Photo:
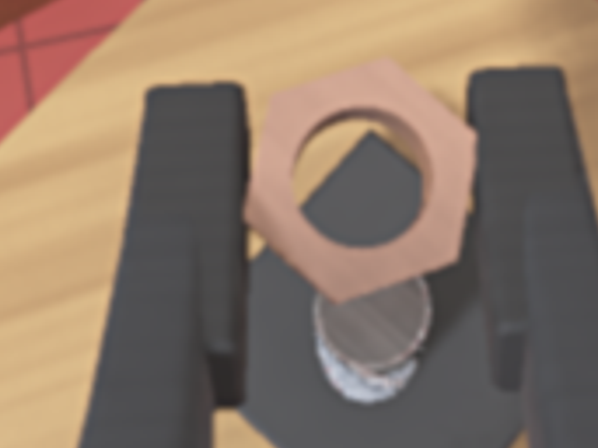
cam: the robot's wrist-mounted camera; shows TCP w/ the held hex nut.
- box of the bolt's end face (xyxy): [315, 250, 429, 367]
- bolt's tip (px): x=372, y=308
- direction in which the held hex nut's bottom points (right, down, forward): [-0.11, 0.28, 0.95]
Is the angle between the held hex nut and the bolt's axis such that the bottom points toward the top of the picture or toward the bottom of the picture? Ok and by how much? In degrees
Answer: 7.0° up
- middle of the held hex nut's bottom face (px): x=358, y=186
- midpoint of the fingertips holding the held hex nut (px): x=357, y=107
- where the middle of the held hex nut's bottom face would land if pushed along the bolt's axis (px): x=357, y=212
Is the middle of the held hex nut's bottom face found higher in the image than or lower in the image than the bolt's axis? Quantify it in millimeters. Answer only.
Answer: 8.0 mm higher
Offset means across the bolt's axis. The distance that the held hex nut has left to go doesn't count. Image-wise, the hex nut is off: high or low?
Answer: High
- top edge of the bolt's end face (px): x=373, y=250
